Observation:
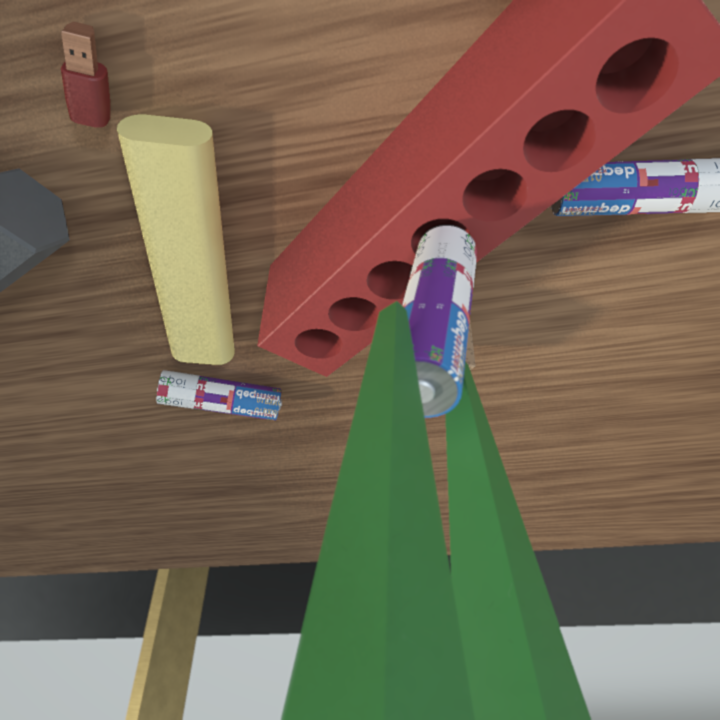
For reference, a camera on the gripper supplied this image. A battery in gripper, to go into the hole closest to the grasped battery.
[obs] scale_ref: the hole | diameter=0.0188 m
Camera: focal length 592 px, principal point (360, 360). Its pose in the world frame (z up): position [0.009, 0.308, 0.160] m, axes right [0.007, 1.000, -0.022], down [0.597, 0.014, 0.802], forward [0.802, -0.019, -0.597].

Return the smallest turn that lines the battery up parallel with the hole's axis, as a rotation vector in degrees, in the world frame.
[-10, 14, 0]

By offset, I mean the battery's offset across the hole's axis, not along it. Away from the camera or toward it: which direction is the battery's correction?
Toward the camera.

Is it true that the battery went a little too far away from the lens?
Yes

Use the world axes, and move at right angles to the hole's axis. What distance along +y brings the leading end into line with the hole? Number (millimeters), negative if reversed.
-1.8

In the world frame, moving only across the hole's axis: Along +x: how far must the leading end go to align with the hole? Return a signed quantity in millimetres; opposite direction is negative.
-0.5

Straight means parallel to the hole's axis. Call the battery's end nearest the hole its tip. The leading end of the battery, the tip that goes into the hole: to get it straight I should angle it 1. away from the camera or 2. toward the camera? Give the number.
2

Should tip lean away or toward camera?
toward

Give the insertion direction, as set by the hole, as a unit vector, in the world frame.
[0.00, 0.00, -1.00]
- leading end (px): (447, 252)
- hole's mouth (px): (440, 241)
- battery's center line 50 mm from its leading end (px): (428, 349)
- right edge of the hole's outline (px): (470, 238)
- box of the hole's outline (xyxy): [410, 218, 470, 263]
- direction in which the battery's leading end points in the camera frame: [0.20, -0.62, 0.76]
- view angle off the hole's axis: 42.4 degrees
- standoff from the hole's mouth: 4.2 mm
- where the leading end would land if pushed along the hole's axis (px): (446, 243)
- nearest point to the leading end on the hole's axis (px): (441, 251)
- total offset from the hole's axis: 1.9 mm
